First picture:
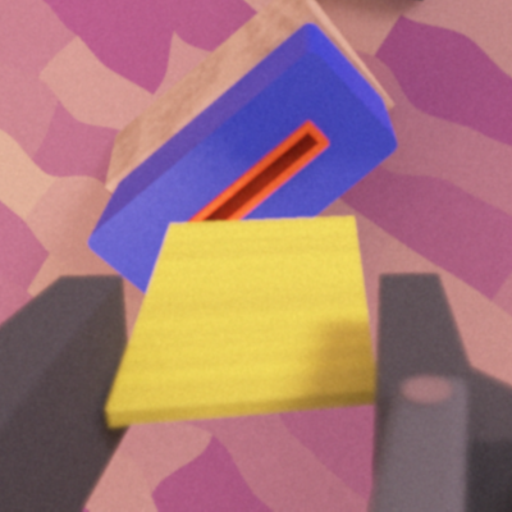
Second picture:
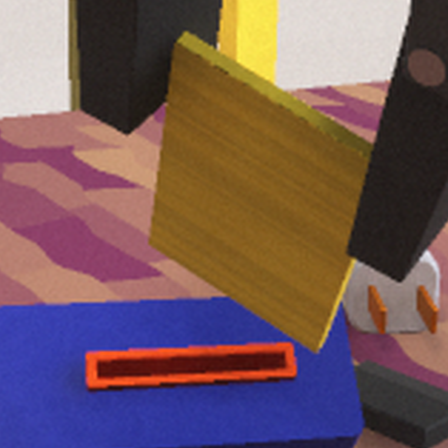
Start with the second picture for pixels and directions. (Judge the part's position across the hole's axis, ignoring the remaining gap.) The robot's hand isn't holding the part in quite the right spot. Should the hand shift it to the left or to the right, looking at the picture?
It should shift it to the left.
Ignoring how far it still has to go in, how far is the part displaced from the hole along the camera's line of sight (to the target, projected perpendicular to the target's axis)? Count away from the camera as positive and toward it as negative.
+2 mm
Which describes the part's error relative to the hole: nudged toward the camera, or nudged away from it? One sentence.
It's nudged away from the camera.
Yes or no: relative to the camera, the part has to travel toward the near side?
Yes
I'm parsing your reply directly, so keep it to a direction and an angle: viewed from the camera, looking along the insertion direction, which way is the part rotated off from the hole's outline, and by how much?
clockwise 41°
